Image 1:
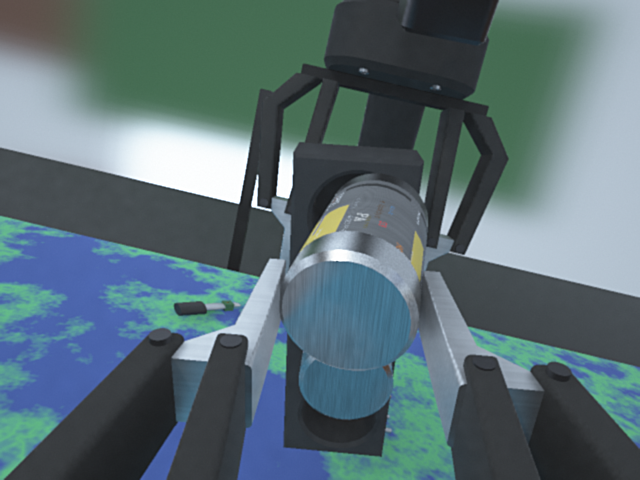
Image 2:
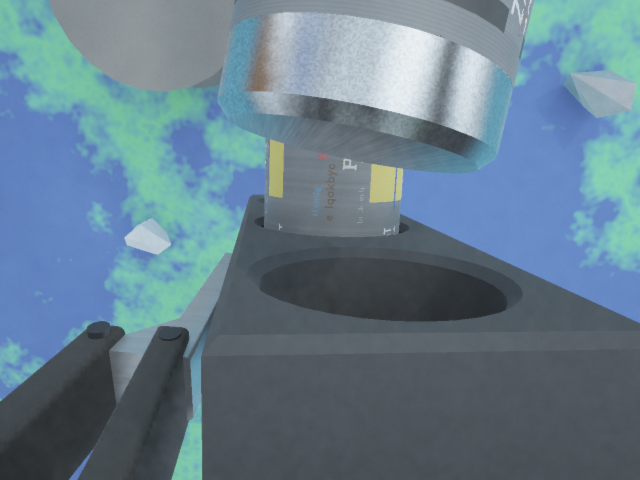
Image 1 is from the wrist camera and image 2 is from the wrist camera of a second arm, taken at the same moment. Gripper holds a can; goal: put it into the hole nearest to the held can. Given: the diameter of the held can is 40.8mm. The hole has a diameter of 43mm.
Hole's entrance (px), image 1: [356, 219]
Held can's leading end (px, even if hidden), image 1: [378, 219]
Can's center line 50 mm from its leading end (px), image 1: [357, 279]
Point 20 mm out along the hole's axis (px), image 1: [357, 235]
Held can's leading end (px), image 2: [351, 147]
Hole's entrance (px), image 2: [379, 273]
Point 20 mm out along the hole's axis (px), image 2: [387, 160]
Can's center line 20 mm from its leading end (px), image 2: [380, 11]
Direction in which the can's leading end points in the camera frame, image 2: [-0.20, 0.98, 0.08]
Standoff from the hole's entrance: 21.8 mm
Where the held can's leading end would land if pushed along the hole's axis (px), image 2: [344, 287]
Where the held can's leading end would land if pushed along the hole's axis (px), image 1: [375, 203]
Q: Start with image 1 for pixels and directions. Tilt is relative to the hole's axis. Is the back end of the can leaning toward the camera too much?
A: No
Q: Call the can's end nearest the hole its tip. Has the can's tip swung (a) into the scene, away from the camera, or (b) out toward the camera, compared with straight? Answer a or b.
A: b
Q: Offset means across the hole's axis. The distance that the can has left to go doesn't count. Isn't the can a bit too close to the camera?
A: Yes
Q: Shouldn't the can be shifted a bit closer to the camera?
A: No
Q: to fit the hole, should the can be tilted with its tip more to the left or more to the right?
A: left
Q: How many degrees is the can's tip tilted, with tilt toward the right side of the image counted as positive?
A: 11°
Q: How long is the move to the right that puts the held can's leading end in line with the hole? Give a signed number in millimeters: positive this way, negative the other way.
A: -9.2
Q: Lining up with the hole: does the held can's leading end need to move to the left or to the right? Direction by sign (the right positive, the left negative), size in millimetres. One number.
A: -9.2
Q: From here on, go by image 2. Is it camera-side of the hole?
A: Yes.
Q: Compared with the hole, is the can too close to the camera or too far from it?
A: Too close
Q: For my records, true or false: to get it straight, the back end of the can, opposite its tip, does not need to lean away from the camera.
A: True
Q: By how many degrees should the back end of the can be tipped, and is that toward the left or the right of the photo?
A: 9°, toward the left.
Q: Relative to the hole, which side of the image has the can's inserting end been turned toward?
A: Left
